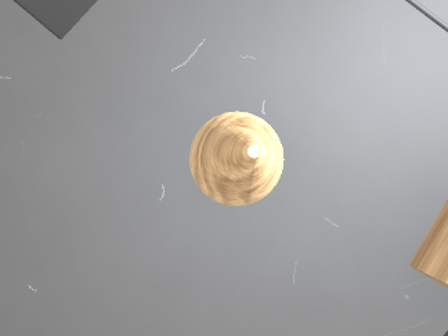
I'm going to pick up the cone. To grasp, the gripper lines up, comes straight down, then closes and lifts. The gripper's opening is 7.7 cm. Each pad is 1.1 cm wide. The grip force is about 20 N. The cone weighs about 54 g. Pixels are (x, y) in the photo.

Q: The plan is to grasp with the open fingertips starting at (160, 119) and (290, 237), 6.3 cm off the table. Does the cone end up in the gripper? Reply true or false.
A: false
